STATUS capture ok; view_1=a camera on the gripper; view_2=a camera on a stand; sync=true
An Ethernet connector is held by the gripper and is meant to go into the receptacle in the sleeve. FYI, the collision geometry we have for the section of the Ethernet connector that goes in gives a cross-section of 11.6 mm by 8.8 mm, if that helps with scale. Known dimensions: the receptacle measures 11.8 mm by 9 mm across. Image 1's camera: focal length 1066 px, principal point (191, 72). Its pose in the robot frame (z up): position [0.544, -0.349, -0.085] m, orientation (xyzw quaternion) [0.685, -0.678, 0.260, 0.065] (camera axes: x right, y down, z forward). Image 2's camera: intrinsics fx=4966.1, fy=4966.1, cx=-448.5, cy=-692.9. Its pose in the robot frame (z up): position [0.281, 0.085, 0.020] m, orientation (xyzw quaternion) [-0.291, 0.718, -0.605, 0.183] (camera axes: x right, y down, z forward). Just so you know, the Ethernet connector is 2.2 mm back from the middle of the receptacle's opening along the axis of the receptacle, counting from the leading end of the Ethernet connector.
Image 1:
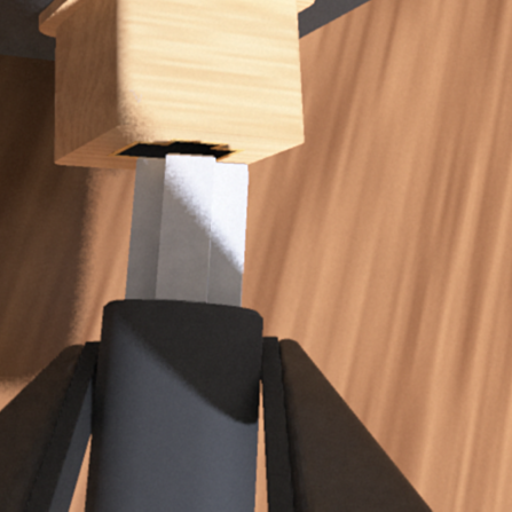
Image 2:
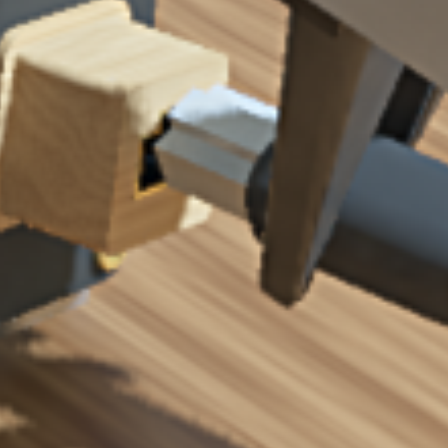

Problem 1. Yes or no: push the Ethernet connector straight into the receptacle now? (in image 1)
No. Tilt the Ethernet connector's back end 5 degrees to the right and 2 degrees away from the viewer, pivoting on its leading end. Twist it 30 degrees clockwise, as seen from its back end. Shift the Ethernet connector 2.0 mm to the left and 2.6 mm away from the viewer. Then push it straight in.

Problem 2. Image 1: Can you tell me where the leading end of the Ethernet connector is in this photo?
(193, 167)

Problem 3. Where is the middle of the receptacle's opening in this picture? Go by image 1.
(175, 152)

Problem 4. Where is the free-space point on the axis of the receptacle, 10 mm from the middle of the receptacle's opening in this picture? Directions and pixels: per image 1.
(177, 243)

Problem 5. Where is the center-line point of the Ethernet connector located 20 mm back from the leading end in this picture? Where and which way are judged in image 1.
(180, 359)

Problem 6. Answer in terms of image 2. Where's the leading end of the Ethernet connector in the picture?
(189, 134)

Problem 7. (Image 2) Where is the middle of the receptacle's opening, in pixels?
(168, 155)

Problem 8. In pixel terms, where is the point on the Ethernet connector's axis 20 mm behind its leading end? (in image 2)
(322, 191)

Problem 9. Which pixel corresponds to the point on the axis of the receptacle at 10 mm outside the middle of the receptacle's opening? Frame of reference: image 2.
(238, 181)

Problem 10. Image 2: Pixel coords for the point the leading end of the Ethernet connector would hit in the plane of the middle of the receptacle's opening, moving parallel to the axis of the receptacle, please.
(174, 128)

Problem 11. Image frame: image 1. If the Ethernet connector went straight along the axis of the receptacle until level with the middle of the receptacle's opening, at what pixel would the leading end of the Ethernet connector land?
(193, 147)

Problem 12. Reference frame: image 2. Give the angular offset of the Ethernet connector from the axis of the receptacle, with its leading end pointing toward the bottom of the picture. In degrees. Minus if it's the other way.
-3

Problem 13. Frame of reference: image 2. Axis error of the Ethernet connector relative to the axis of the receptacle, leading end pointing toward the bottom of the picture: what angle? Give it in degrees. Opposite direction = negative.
-3
